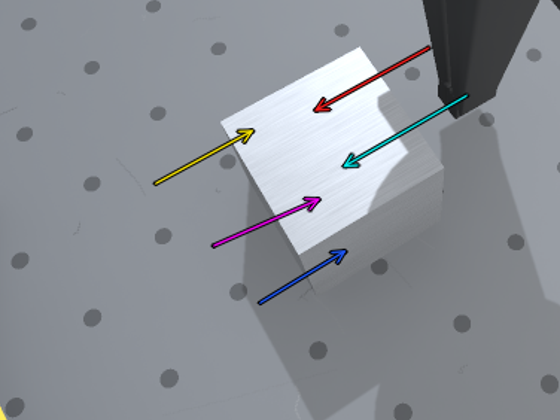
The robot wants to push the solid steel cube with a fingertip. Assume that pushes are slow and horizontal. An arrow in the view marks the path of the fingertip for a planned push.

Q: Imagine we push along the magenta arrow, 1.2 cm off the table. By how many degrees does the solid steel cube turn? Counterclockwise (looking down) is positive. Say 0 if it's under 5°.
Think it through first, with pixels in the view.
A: The push goes from (213, 245) to (318, 199).
In the view, it goes mostly right.
The center of mass is at (338, 174). Projected to the push's height, it's at (341, 188).
The push's line passes through the center of mass.
Pushing right, through the center of mass, slides it with almost no turn.
Answer: 0
